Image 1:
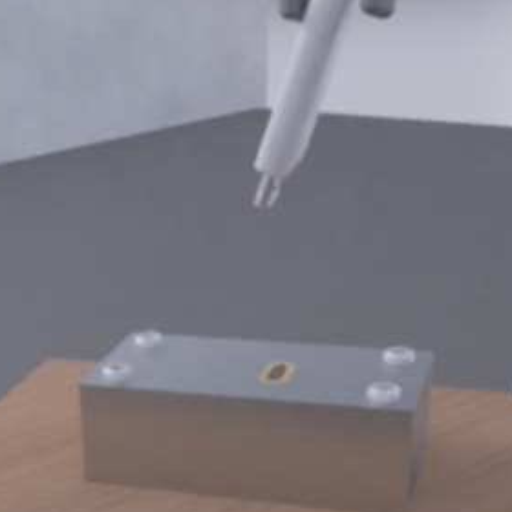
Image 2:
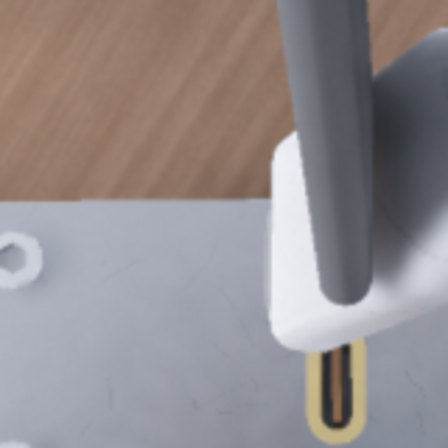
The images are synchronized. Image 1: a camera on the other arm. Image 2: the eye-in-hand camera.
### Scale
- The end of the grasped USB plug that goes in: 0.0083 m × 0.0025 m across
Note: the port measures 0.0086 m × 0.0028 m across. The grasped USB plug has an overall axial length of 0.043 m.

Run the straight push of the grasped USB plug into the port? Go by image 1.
No. Swing the grasped USB plug's top 18° left and 10° to the far side, pivoting on its tip. Move the grasped USB plug 2 mm right and 3 mm to the near side. Then guide it straight in.

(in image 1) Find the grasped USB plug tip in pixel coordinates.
(265, 200)

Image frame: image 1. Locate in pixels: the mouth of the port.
(277, 372)

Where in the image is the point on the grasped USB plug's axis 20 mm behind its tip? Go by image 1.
(304, 88)

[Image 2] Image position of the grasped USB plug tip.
(280, 260)

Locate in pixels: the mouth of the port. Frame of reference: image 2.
(336, 382)

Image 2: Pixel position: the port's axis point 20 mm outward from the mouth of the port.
(328, 329)

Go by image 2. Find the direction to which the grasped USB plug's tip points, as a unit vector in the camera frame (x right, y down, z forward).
[-0.35, -0.02, 0.94]

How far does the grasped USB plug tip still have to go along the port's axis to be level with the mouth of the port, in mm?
30 mm

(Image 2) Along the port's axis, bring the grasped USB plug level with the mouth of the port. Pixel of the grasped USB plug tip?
(300, 352)

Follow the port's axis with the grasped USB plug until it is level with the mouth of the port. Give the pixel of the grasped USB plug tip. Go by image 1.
(263, 365)
